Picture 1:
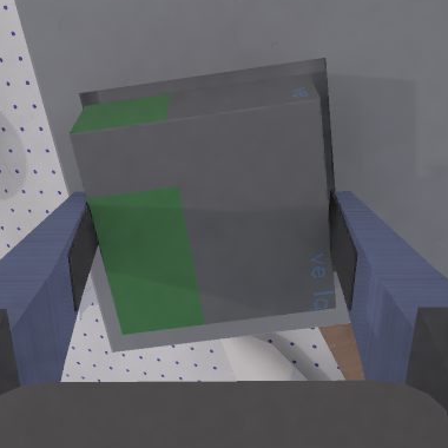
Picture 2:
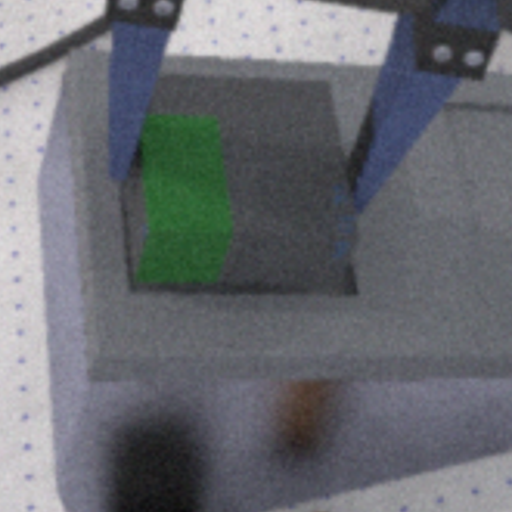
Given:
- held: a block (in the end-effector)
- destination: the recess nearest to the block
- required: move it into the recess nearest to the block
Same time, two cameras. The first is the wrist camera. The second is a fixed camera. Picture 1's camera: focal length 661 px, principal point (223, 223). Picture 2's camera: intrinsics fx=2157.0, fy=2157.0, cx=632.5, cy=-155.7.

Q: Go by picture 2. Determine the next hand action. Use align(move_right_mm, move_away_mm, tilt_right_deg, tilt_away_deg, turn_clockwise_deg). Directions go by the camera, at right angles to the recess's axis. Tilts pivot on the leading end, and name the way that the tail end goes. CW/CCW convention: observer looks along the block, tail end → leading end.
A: align(1.7, 0.7, 0, 0, 0)
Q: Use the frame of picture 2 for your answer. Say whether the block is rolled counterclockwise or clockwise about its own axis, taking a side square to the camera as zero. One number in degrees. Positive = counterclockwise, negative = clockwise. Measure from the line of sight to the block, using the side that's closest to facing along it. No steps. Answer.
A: 20.0
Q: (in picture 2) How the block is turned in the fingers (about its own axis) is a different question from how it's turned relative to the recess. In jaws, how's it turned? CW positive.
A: -8.4°
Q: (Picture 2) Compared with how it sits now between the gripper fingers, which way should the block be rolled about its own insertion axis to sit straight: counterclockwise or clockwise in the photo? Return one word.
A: clockwise
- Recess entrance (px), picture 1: (219, 188)
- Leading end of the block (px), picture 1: (212, 191)
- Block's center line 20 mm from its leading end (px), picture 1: (212, 227)
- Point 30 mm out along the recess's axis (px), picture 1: (220, 244)
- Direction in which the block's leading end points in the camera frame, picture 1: [-0.02, -0.46, 0.89]
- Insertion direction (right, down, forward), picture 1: [-0.02, -0.46, 0.89]
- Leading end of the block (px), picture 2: (227, 202)
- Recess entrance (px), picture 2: (233, 205)
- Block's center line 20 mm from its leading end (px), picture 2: (244, 152)
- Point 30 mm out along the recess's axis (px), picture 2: (258, 128)
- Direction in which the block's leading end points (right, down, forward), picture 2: [-0.32, 0.75, 0.57]
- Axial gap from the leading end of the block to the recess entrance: 1 mm
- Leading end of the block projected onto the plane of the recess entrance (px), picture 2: (226, 205)
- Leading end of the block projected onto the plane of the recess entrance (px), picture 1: (212, 189)
